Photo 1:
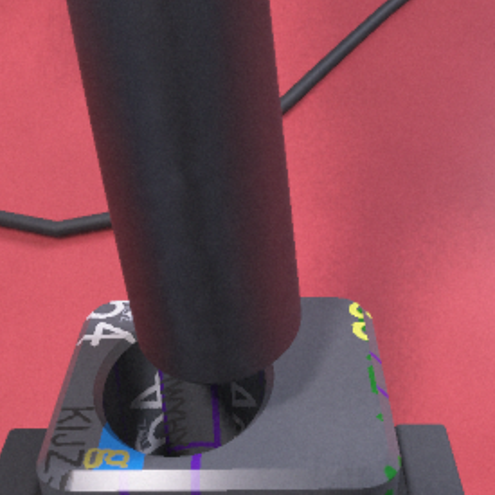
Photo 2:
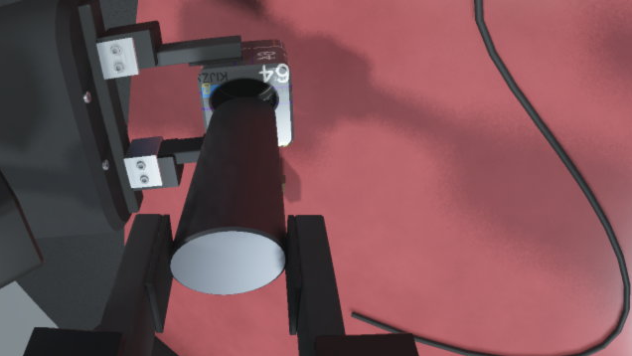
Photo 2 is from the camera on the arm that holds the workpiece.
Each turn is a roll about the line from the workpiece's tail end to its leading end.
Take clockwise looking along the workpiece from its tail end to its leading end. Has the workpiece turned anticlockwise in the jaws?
yes

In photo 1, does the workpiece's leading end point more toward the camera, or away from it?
away

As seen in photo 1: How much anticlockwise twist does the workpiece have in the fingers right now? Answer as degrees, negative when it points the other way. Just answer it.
10
